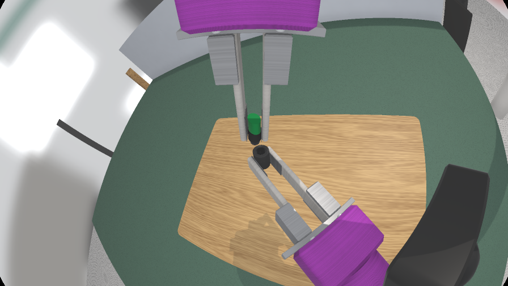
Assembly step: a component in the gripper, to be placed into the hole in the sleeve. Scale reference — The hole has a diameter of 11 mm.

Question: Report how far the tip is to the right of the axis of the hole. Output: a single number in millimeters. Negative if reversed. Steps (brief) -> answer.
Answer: Tip at [255, 141], hole at [260, 150]
Gap along the axis ≈ 12.2 mm
Pushed straight in, it lands at [256, 148]
Its miss has a component of 4.0 px left
Scale that way ≈ 0.88 px/mm
Offset = 4.0 / 0.88 = 4.5 mm
Answer: -4.5
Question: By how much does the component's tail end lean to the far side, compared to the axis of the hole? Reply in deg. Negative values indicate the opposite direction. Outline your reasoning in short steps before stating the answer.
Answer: If it were straight, the component would be seen about 44° from end-on
It's seen about 36° from end-on
Its tail end leans 44 - 36 = 8° to the near side, so its tip points to the far side
Answer: -8
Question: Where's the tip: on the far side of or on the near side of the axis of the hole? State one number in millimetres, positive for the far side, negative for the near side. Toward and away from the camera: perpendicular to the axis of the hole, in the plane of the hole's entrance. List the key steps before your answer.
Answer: Tip at [255, 141], hole at [260, 150]
Gap along the axis ≈ 12.2 mm
Pushed straight in, it lands at [256, 148]
Its miss has a component of 2.6 px to the far side
Scale that way ≈ 0.66 px/mm
Offset = 2.6 / 0.66 = 3.9 mm
Answer: +3.9
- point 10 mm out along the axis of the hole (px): [259, 144]
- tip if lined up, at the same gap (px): [259, 143]
